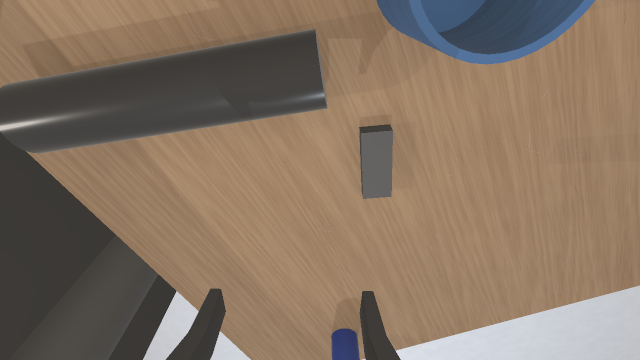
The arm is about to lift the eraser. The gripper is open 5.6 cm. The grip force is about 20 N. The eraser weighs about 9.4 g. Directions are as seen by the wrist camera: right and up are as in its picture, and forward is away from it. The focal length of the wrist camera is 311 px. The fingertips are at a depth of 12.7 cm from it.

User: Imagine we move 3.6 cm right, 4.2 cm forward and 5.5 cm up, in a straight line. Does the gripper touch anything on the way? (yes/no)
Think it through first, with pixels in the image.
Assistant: Path of the gripper's tip: (292, 301) to (365, 169)
Height above the table: 11.5 cm to 5.0 cm
Nothing is in the way.
Answer: no
